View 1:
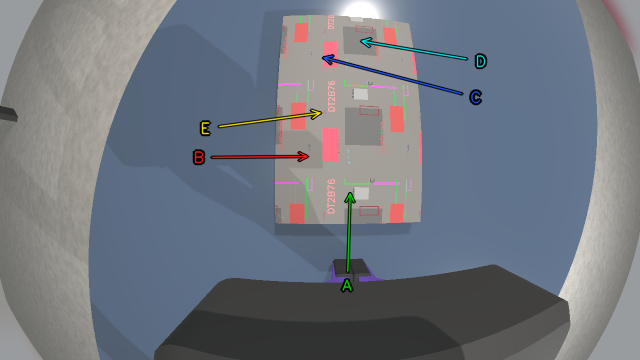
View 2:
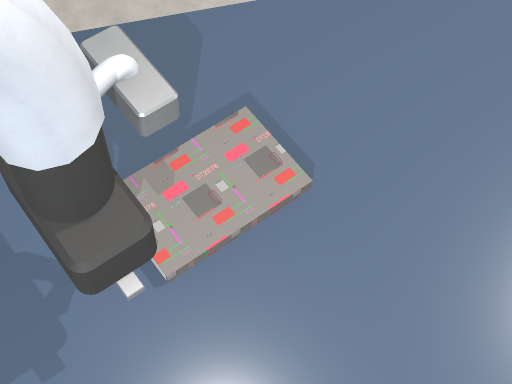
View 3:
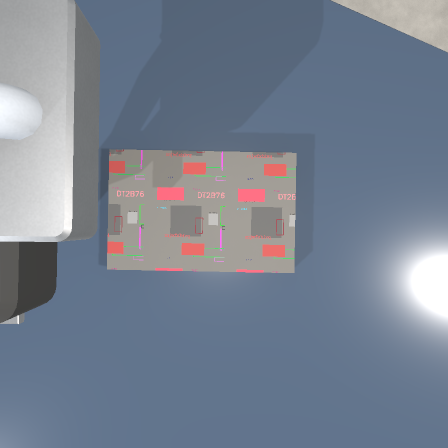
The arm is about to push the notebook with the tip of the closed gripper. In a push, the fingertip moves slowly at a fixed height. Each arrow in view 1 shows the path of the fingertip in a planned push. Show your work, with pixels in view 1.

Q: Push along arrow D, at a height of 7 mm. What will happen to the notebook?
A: Center of mass: [350, 109]
Path: [466, 58] to [362, 41]
Looking along the push, its line passes 50 mm right of the center of mass.
Pushing on the right turns it counterclockwise.
Answer: It slides, and turns counterclockwise by about 25° (seen from above).
